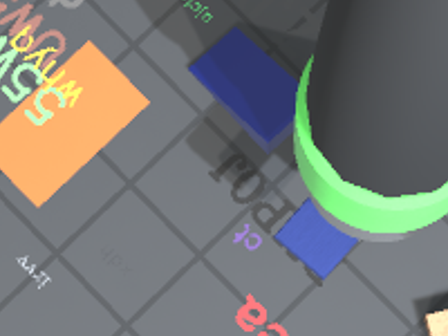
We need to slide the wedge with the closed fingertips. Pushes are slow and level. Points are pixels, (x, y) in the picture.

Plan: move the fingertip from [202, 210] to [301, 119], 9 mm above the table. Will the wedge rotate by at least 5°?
Yes
